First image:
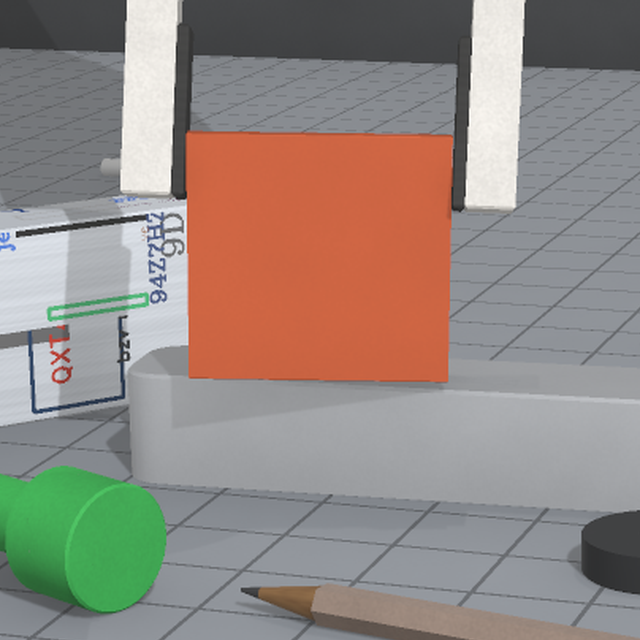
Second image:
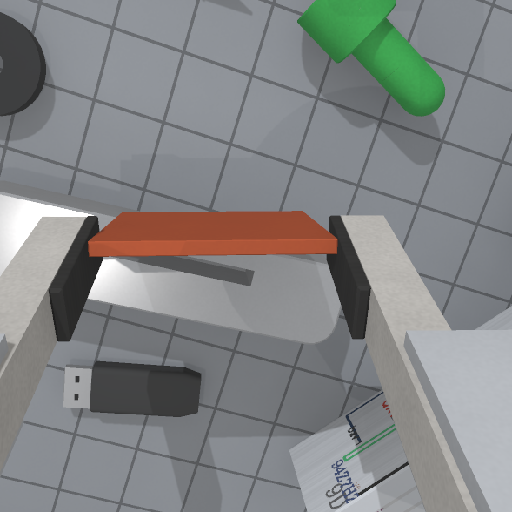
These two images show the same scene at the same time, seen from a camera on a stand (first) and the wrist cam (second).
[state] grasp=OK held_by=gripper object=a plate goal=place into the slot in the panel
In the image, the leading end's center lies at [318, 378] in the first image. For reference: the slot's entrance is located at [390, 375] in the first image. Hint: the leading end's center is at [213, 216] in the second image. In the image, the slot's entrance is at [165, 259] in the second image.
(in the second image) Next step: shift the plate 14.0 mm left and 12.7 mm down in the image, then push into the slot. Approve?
No. Roll the plate 13.5 deg clockwise, as seen from its rear end. Then make that move, and guide it straight in.
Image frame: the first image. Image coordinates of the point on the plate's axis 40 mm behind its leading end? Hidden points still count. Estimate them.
[319, 175]
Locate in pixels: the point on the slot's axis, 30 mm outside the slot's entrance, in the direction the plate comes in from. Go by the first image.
[389, 228]
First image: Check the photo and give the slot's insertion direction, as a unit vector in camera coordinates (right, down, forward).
[0.01, 0.95, 0.32]
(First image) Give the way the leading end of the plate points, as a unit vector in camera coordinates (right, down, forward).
[-0.01, 0.95, 0.33]
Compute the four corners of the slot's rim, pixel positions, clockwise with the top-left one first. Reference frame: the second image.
[75, 232], [254, 270], [250, 286], [72, 248]
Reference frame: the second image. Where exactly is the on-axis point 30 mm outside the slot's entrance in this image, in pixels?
[159, 285]
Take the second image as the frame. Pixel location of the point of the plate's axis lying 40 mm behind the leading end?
[214, 241]
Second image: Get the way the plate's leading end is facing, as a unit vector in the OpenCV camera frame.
[-0.06, -0.20, 0.98]
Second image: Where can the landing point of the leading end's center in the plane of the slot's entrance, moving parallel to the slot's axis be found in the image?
[212, 215]
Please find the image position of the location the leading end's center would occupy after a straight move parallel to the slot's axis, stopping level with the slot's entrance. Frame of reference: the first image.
[319, 393]
